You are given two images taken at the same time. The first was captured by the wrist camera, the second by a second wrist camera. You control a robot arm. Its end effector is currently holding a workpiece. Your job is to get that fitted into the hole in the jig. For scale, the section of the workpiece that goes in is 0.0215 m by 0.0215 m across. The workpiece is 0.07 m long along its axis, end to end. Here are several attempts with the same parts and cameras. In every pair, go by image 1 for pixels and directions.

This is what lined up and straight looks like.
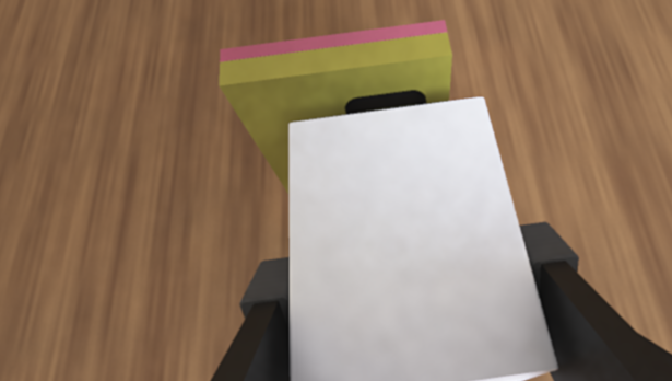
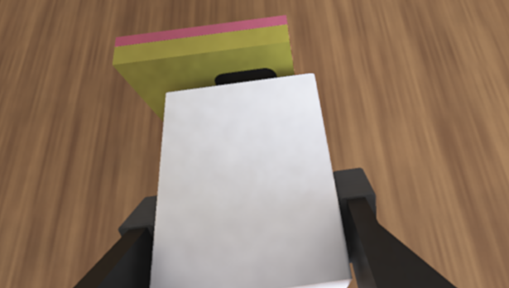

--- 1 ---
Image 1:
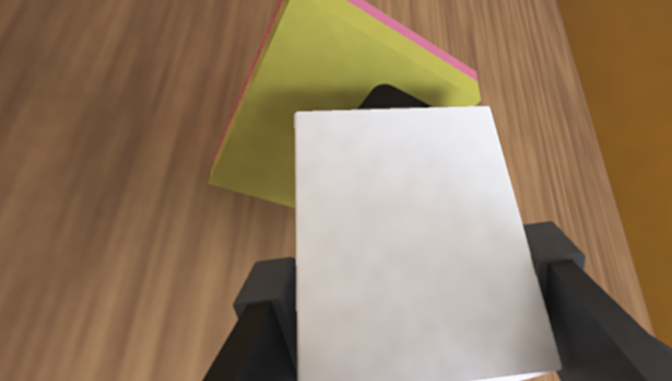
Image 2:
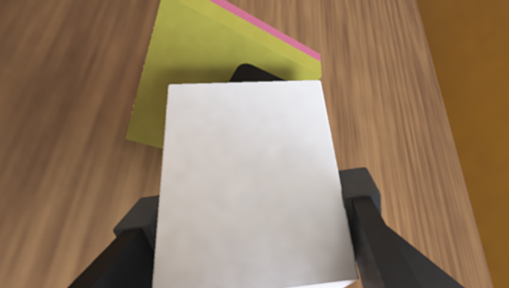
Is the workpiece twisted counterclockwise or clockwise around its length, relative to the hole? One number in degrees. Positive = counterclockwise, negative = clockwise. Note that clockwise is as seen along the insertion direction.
30
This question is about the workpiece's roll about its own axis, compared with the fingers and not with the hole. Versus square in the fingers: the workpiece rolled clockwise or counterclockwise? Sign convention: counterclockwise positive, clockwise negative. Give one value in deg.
-9
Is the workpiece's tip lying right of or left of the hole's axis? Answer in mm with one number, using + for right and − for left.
-1.0

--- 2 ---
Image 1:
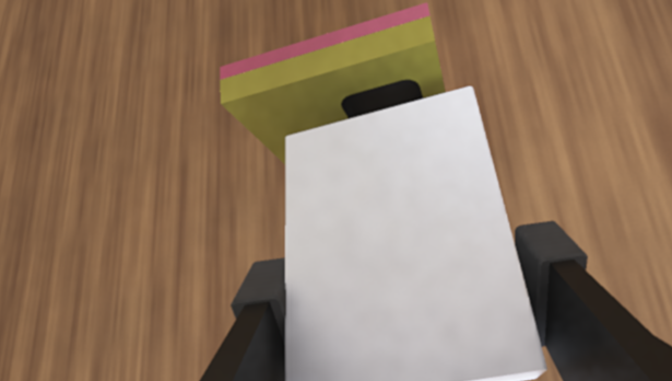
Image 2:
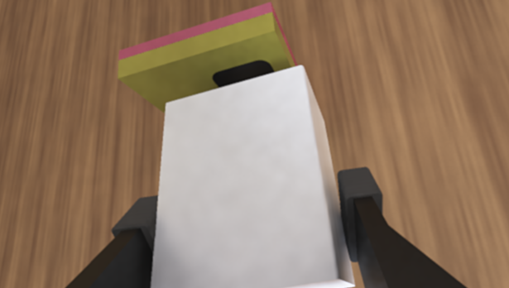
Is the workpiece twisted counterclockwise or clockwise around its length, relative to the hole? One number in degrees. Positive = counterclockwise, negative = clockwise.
0
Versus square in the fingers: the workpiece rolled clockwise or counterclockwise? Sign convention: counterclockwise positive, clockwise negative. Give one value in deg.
11
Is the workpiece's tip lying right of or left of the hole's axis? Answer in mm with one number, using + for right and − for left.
0.0
